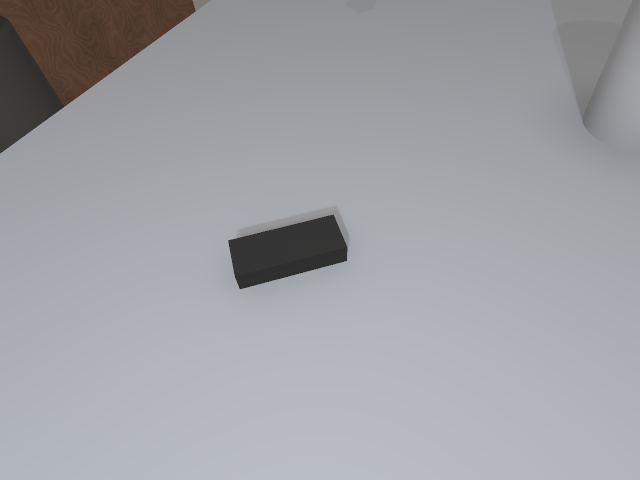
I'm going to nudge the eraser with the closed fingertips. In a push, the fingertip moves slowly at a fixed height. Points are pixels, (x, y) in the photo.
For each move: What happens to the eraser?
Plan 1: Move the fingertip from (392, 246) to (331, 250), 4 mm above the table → It slides along with almost no turn.
